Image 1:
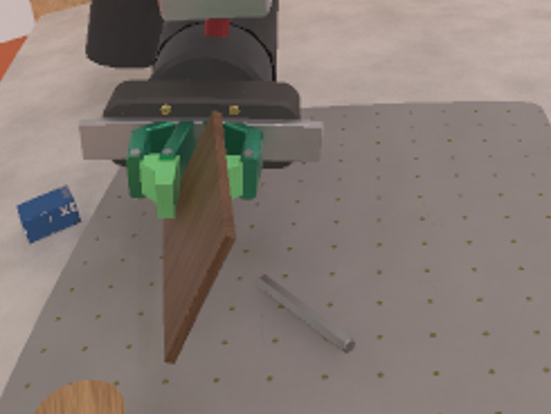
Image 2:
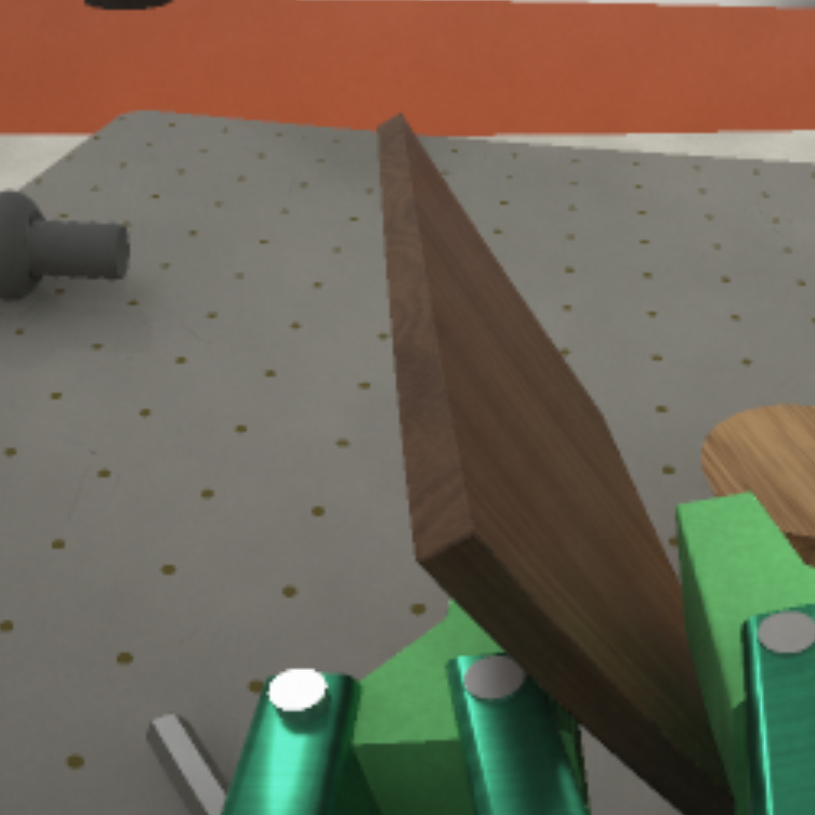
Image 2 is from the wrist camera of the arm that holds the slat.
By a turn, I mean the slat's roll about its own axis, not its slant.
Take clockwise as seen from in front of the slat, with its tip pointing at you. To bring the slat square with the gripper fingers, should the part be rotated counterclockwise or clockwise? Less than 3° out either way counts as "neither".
counterclockwise
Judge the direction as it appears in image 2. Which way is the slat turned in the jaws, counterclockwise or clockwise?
counterclockwise
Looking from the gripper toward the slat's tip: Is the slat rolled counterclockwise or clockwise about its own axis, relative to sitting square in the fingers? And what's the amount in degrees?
counterclockwise, 23°
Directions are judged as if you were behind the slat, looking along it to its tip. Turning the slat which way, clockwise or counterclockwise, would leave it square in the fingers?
clockwise
